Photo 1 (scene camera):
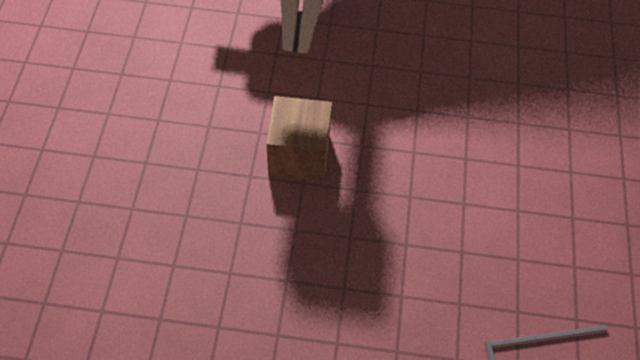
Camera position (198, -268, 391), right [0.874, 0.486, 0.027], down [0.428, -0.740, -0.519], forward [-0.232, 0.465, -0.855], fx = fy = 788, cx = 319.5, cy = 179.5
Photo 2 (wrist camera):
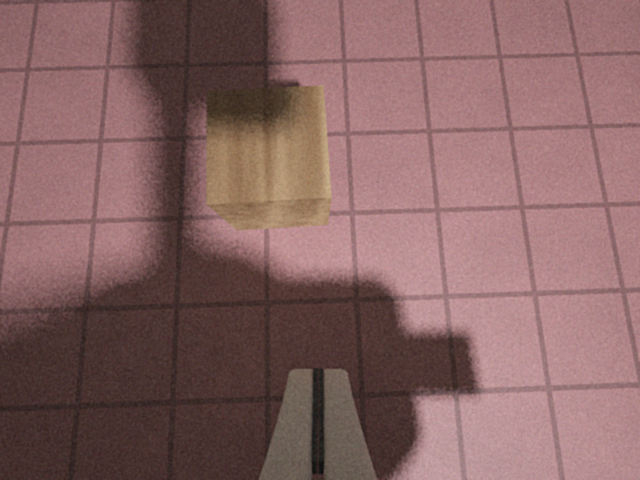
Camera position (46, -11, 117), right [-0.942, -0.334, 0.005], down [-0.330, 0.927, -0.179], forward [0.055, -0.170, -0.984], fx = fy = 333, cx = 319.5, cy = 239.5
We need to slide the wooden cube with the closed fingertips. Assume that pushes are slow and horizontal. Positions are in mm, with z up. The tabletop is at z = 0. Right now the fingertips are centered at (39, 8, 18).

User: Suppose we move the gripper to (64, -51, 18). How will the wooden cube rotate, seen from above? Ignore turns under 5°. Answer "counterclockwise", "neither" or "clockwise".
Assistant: counterclockwise

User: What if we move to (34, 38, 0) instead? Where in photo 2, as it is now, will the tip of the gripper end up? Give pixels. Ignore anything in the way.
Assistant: (300, 460)

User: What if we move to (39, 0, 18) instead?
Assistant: (327, 344)

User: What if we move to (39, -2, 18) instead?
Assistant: (330, 337)

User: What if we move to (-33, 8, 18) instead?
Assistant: (571, 468)

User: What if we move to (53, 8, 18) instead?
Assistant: (270, 355)
